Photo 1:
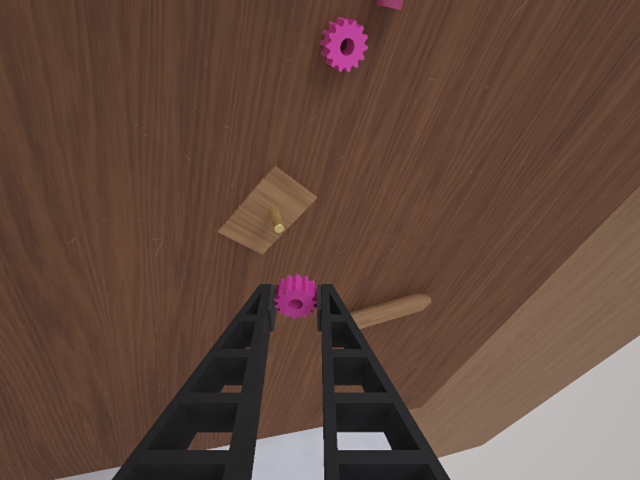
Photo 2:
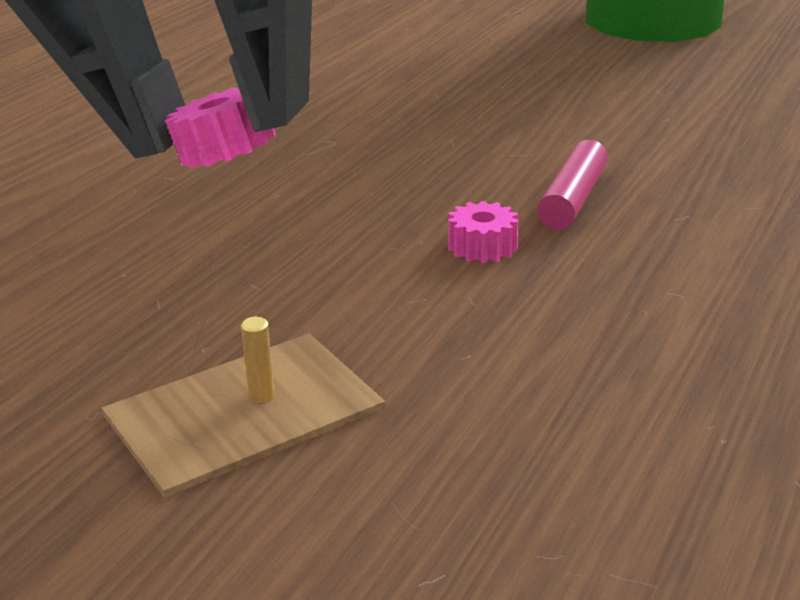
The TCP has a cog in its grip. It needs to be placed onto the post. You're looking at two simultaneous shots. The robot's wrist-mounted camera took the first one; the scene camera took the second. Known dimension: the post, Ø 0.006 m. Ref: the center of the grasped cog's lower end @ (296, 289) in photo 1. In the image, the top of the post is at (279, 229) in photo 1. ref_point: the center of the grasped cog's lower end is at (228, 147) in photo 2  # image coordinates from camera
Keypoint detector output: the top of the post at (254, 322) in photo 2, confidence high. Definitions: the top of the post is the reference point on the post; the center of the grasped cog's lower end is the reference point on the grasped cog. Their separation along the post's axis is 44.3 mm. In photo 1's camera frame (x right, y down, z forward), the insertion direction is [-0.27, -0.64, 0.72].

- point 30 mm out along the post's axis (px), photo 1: (290, 264)
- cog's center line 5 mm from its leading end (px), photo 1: (296, 297)
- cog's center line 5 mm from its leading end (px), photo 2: (220, 124)
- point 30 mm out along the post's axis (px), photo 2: (242, 203)
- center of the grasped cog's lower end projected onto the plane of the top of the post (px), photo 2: (247, 331)
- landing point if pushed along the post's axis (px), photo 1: (279, 234)

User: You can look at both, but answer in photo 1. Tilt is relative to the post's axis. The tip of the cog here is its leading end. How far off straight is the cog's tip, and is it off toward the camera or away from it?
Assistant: 7°, away from the camera

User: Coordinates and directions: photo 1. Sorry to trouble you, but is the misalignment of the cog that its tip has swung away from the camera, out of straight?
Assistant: Yes

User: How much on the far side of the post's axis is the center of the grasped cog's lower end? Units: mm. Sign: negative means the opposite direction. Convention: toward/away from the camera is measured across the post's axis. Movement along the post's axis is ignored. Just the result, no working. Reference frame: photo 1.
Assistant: 3.7

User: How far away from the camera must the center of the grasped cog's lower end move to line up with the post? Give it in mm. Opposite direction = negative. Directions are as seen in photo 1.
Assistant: -3.7

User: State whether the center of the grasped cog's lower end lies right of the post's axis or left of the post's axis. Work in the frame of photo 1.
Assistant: left

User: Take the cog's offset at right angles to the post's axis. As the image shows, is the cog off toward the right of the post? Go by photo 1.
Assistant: No
